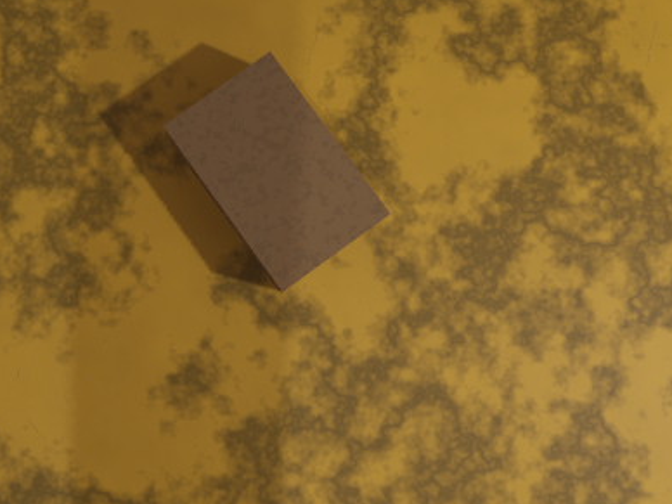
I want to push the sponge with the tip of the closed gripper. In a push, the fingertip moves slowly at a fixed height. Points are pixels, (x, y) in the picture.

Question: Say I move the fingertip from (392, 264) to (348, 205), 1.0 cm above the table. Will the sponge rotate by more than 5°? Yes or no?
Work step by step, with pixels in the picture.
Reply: In the picture, it goes mostly up.
The center of mass is at (274, 174).
The push's line passes right of the center of mass.
Pushing up, right of the center of mass, turns it counterclockwise.
Answer: Yes
